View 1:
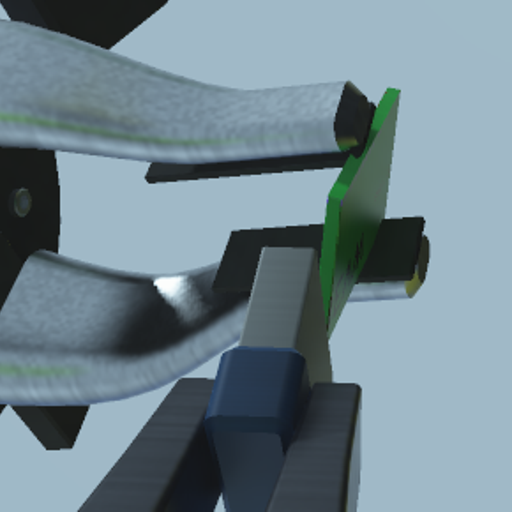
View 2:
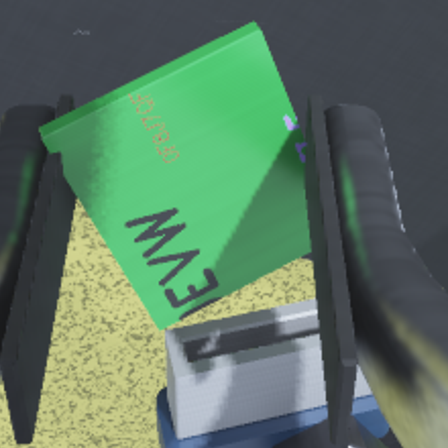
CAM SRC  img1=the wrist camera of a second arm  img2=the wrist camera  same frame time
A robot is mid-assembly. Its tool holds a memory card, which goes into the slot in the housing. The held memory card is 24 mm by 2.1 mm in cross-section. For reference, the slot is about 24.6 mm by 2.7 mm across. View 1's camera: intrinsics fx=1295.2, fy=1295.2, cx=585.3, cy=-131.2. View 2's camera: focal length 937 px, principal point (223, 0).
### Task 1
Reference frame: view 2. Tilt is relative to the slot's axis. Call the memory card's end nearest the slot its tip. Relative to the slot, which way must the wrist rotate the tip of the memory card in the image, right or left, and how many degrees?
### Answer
Left, 20.1 degrees
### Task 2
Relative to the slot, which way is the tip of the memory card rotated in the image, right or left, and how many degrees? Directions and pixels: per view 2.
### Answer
Right, 20.1 degrees
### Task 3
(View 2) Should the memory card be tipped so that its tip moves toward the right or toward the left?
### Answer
Its tip should move toward the left.
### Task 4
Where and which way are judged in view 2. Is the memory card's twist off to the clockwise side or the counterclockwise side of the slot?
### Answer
counterclockwise
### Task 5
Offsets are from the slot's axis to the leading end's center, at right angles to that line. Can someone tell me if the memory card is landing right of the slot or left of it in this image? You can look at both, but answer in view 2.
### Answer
It's landing left of it.
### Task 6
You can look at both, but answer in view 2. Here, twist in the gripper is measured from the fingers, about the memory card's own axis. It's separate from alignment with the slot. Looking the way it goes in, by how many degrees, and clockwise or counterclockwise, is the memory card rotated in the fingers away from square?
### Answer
It's rotated 19.2° counterclockwise away from square.
